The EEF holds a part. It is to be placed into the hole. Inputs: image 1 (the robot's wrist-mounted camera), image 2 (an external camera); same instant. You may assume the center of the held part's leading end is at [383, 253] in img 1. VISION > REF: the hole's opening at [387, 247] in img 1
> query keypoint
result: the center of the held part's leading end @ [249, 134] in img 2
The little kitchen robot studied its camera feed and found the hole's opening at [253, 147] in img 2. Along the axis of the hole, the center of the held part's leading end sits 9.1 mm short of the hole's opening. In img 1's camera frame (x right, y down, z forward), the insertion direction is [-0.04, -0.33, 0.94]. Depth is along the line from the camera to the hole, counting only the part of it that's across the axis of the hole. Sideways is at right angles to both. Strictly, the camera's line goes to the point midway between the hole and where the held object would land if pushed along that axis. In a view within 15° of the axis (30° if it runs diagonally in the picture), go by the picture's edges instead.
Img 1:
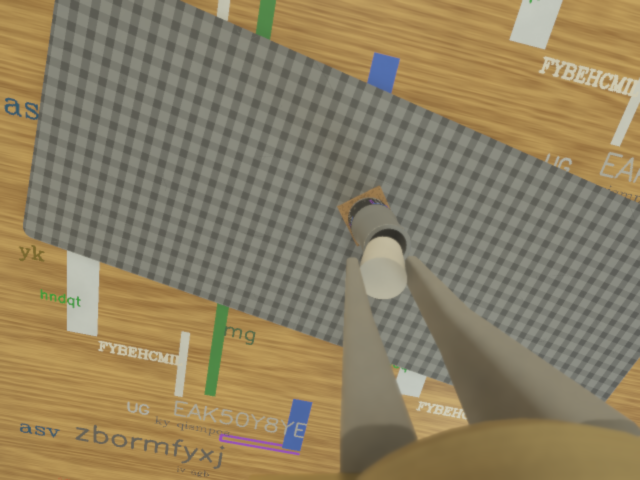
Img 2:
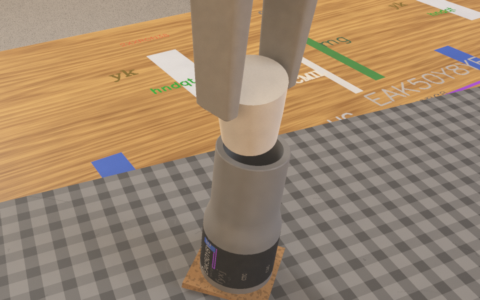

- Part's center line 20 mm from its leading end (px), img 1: [382, 268]
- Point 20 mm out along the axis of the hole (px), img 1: [394, 258]
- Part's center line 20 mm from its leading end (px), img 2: [250, 99]
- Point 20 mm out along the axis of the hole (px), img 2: [259, 107]
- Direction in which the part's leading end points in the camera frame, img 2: [-0.01, 0.64, 0.77]
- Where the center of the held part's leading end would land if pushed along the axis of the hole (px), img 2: [246, 151]
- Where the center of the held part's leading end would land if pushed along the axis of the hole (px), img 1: [380, 248]
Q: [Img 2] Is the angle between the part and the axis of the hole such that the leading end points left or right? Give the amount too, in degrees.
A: 4° right
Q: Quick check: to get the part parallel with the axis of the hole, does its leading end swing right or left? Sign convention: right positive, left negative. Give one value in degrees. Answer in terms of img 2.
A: -4
